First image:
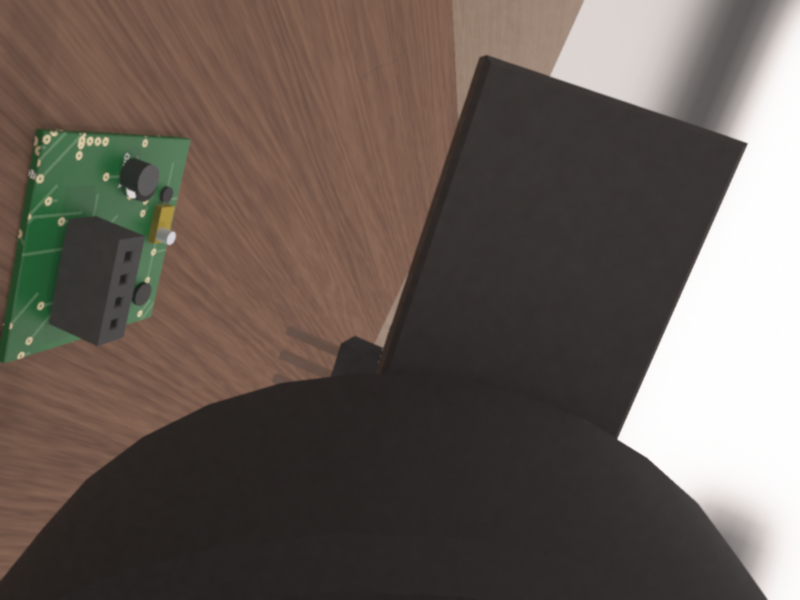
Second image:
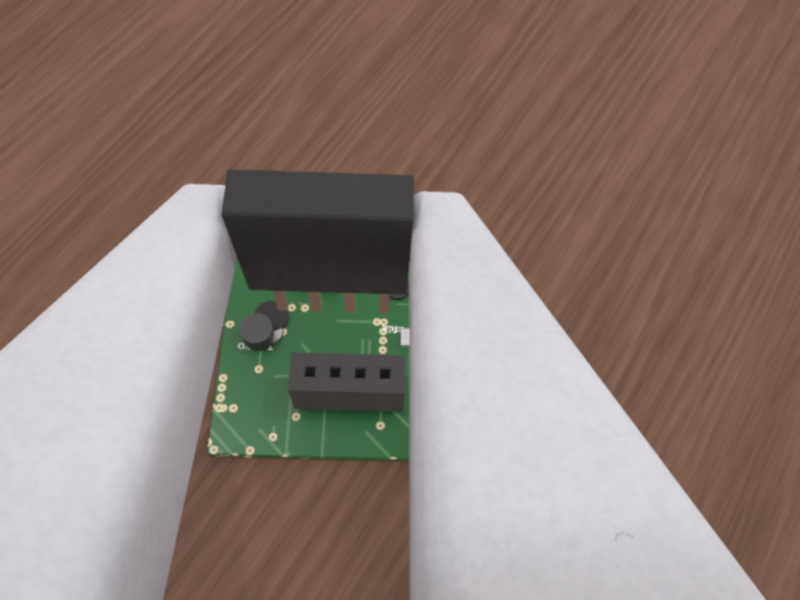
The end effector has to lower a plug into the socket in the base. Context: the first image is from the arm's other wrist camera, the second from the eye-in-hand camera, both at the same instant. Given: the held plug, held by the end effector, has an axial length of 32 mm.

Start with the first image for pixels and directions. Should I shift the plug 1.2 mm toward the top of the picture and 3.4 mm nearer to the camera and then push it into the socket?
No. That move goes the wrong way. Shift the plug 1.2 mm toward the top of the picture and 3.4 mm further from the camera. Then guide it straight in.

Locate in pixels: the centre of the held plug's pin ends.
[278, 365]

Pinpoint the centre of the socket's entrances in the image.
[121, 290]

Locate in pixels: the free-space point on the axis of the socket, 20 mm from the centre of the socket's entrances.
[202, 326]

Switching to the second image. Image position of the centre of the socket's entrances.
[347, 372]

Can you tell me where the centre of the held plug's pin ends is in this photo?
[333, 307]

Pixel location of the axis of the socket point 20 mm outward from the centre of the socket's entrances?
[342, 334]

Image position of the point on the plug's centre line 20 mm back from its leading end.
[325, 243]

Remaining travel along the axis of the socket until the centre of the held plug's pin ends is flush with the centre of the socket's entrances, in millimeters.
39.2 mm

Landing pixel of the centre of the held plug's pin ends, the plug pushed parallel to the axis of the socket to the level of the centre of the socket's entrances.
[345, 389]

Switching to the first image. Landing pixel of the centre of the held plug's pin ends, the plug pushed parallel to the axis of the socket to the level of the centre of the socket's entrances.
[110, 292]

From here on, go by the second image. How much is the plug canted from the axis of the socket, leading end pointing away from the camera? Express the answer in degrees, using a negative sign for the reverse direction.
+1
